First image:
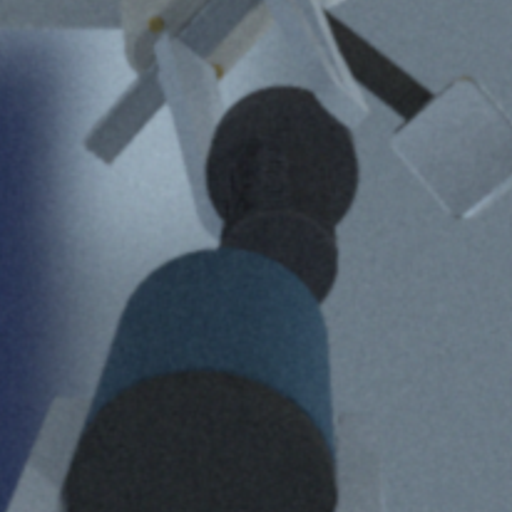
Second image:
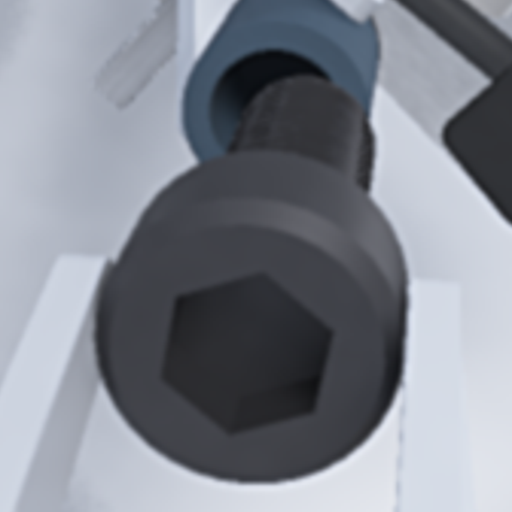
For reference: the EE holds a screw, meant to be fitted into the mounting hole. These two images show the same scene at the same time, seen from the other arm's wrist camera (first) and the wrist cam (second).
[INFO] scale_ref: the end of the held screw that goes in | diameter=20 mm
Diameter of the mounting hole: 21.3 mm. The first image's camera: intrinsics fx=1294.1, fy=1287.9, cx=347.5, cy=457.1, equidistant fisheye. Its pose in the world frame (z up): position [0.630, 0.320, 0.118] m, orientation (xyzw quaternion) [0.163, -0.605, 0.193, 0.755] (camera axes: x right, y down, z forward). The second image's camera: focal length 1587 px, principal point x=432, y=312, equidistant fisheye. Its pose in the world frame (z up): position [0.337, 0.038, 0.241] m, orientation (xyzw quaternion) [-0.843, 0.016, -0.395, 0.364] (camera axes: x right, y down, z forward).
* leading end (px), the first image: x=277, y=267
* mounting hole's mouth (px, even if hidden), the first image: x=222, y=348
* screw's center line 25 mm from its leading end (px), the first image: x=279, y=221
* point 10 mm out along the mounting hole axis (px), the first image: x=225, y=322
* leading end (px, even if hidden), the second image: x=306, y=142
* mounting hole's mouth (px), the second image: x=275, y=113
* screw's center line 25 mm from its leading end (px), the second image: x=290, y=197
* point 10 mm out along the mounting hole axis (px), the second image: x=268, y=130
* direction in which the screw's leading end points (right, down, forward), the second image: [0.01, -0.38, 0.93]
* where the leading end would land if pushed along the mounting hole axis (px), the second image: x=320, y=94
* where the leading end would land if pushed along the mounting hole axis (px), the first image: x=275, y=331
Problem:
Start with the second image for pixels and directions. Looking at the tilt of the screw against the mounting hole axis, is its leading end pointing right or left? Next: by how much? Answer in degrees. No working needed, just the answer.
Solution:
0°
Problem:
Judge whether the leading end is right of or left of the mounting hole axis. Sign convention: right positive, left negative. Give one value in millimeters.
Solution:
5.8
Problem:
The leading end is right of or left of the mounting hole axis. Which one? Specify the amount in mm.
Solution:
5.8 mm right
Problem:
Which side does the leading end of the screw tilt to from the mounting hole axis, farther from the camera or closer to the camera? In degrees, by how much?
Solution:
0°
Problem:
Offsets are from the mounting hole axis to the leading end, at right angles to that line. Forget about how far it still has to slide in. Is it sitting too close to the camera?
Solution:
Yes
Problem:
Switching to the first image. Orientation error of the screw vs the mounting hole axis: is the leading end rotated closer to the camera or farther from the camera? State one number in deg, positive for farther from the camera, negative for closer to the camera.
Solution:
0
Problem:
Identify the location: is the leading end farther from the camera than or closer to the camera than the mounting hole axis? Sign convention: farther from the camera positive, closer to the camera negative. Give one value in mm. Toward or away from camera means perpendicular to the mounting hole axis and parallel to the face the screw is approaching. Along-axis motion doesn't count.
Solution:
-3.4
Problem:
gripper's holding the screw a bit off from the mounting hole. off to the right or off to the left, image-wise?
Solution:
to the right
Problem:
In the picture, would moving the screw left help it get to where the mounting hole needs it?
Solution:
Yes
